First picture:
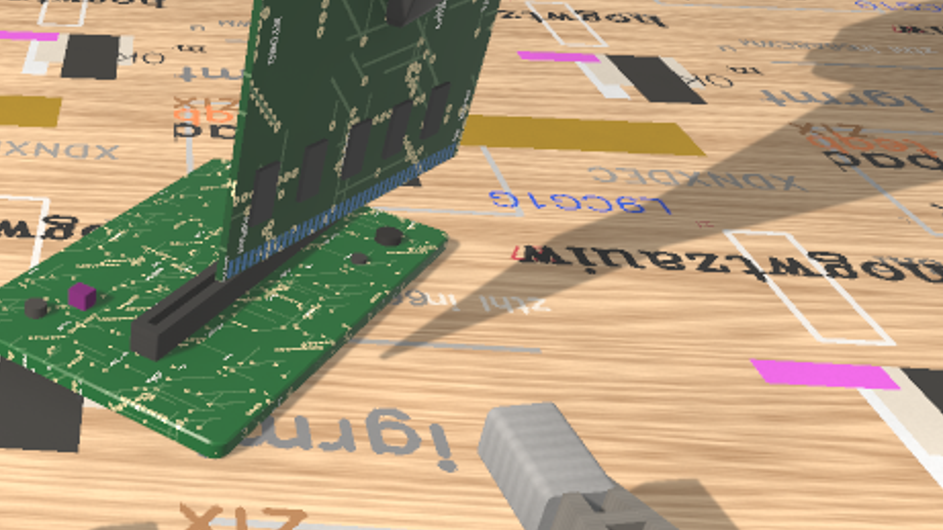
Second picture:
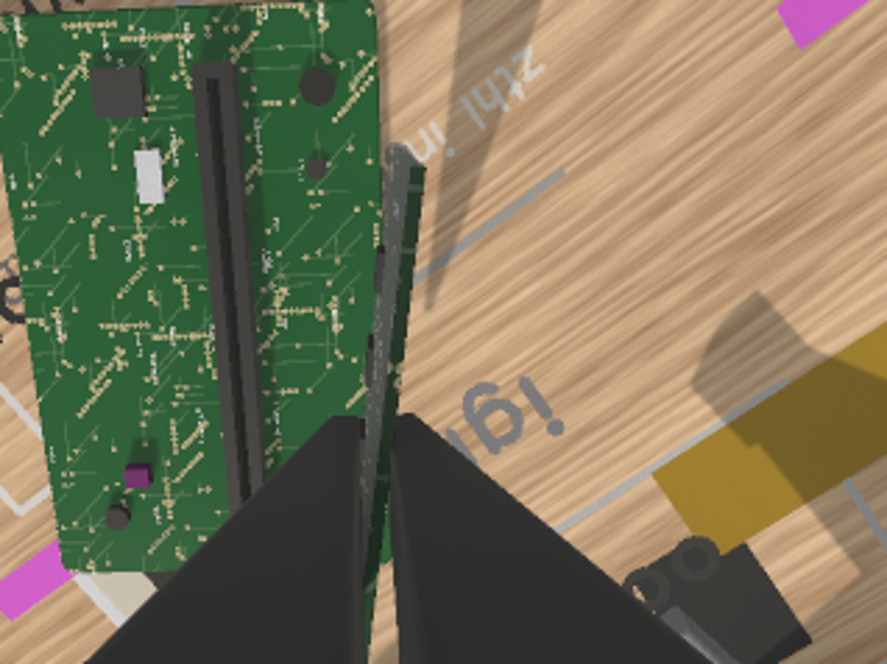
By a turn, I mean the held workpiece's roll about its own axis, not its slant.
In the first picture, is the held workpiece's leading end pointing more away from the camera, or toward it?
away
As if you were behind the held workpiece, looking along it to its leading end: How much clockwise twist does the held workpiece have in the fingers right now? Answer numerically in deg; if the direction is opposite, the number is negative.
8
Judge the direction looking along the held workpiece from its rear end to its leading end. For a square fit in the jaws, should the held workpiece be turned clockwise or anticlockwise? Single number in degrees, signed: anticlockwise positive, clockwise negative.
8
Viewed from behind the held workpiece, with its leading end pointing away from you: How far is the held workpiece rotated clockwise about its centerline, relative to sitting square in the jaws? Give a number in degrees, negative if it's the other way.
8
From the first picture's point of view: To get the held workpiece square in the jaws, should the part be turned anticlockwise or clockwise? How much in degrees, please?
anticlockwise, 8 degrees
